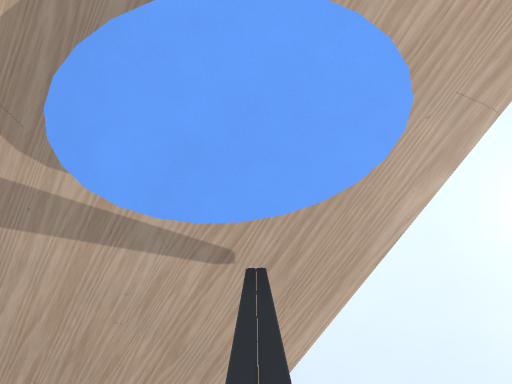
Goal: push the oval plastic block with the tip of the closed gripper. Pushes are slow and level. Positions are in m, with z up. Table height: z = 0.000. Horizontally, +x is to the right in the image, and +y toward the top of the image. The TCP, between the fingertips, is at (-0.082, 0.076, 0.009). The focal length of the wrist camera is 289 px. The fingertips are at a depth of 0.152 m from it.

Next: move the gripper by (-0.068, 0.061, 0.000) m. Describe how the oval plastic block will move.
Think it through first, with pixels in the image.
The push goes from (256, 273) to (107, 159).
In the image, it goes mostly left.
The center of mass is at (229, 117).
The push's line passes below the center of mass.
Pushing left, below the center of mass, turns it clockwise.
Answer: It slides, and turns clockwise by about 15° (seen from above).

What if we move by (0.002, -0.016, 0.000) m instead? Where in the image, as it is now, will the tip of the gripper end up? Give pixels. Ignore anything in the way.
(259, 299)
